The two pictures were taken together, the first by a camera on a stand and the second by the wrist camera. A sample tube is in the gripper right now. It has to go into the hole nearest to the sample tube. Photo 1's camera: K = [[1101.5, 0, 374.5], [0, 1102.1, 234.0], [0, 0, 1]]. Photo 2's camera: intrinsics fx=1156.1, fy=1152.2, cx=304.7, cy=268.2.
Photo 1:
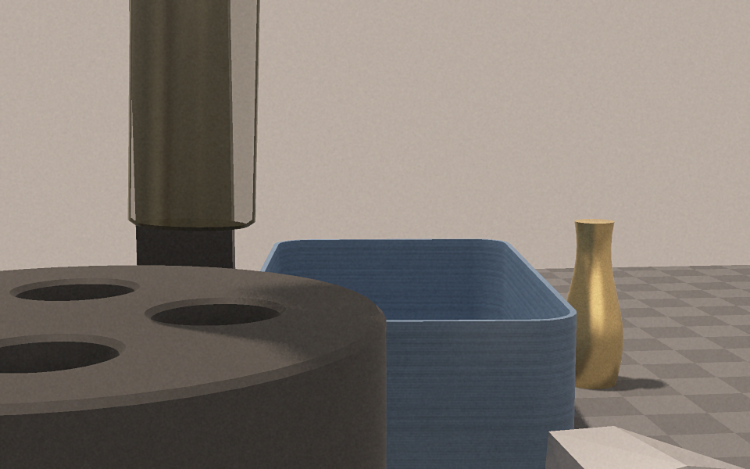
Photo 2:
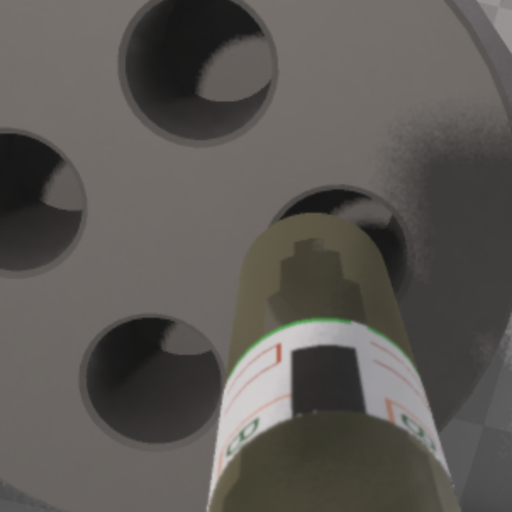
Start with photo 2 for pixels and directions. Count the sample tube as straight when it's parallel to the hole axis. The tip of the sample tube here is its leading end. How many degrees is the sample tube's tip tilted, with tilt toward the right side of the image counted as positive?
-2°

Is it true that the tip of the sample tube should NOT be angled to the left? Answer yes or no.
yes

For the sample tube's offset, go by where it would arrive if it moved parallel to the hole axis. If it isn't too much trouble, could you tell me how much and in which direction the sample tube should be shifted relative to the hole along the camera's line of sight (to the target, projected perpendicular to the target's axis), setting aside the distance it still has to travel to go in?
0.8 mm away from the camera

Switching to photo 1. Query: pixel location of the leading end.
(192, 224)

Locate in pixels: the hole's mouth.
(215, 310)

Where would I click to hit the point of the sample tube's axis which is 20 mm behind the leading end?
(193, 136)

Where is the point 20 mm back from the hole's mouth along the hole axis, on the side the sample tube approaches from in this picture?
(214, 225)

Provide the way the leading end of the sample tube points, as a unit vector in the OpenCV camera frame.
[-0.03, 0.99, 0.12]

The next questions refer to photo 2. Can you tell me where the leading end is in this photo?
(313, 283)

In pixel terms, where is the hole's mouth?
(337, 259)

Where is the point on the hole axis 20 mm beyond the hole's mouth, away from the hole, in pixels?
(338, 287)

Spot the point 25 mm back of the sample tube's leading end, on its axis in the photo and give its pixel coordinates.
(316, 325)

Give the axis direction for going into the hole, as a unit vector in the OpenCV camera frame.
[0.02, -0.28, 0.96]

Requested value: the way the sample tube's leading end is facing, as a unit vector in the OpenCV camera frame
[-0.02, -0.28, 0.96]

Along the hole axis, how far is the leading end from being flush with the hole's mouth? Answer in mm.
20.3 mm

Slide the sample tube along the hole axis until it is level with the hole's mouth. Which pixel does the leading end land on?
(314, 255)

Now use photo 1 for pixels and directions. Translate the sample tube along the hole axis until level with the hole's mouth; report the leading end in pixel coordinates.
(194, 311)
